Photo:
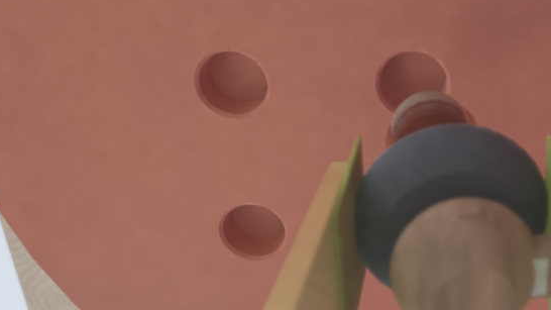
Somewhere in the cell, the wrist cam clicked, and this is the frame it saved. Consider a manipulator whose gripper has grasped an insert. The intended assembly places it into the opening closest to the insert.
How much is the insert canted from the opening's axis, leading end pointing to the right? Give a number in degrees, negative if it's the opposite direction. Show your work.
Leading end at (428, 123)
30 mm back along its center line: (450, 210)
If it were straight, that would be at (420, 210)
The difference has a component of 29.7 px to the right
At about 6.29 px/mm, that's 29.7 / 6.29 = 4.7 mm
Its rear end leans asin(4.7 / 30) = 9° that way, so its leading end points to the left
=> -9

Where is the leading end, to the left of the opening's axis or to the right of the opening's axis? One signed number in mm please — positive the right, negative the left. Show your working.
Leading end at (428, 123), opening at (413, 84)
Gap along the axis ≈ 15.7 mm
Pushed straight in, it lands at (431, 92)
Its miss has a component of 19.0 px to the right
Scale that way ≈ 4.33 px/mm
Offset = 19.0 / 4.33 = 4.4 mm
=> +4.4

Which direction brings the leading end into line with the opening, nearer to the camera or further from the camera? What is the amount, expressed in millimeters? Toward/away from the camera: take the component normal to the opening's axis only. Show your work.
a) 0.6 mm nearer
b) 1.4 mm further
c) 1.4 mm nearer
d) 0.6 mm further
Leading end at (428, 123), opening at (413, 84)
Gap along the axis ≈ 15.7 mm
Pushed straight in, it lands at (431, 92)
Its miss has a component of 5.4 px further from the camera
Scale that way ≈ 3.97 px/mm
Offset = 5.4 / 3.97 = 1.4 mm
=> c

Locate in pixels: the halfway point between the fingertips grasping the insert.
(454, 199)

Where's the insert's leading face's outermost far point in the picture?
(424, 154)
